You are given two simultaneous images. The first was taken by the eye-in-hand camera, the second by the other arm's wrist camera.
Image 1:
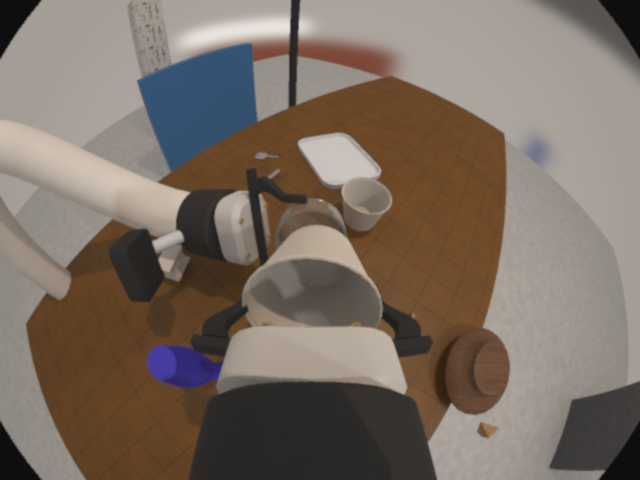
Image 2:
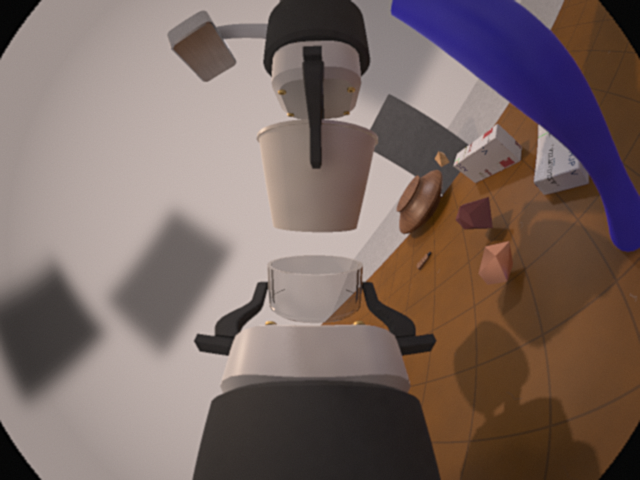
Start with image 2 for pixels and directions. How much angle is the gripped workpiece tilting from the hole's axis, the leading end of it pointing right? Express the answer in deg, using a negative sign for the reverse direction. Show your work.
Leading end at [315, 225]
30 mm back along its center line: [316, 177]
If it were straight, that would be at [315, 178]
The difference has a component of 0.9 px right
At about 1.61 px/mm, that's 0.9 / 1.61 = 0.6 mm
Its tail end leans asin(0.6 / 30) = 1° that way, so its leading end points left
So: -1
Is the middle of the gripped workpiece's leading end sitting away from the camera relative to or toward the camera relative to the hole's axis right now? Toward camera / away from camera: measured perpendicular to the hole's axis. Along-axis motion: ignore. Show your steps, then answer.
Image 2: leading end at [315, 225], hole at [315, 263]
Image 1: leading end at [317, 258], hole at [311, 243]
Let g be the gap along the axis, d the offset away from image 2's camera, and s the offset to the right in image 2
s ≈ -0.1 mm
In image 2 it looks 23.1 mm out along the axis: 0.98 g + 0.21 d = 23.1
In image 1 it looks 4.5 mm across the axis (right is positive): 1.0 d + 0.06 s = 4.5
Solving: g = 22.6 mm, d = 4.5 mm
So: away
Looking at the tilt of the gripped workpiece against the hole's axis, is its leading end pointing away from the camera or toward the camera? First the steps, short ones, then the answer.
If it were straight, the gripped workpiece would be seen about 87° from end-on
It's seen about 83° from end-on
Its tail end leans 87 - 83 = 4° toward the camera, so its leading end points away from the camera
So: away
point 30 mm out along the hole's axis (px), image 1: [311, 264]
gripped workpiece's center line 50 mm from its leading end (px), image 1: [311, 309]
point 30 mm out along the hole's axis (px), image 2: [315, 214]
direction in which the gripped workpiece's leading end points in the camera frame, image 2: [-0.03, 0.98, 0.19]
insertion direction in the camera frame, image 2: [-0.01, 0.99, 0.11]
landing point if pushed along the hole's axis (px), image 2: [315, 261]
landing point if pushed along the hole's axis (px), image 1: [317, 243]
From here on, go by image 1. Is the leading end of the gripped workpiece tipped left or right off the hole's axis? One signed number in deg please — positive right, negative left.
+5
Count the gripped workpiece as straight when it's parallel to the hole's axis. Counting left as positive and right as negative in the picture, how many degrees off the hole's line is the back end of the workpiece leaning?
5°
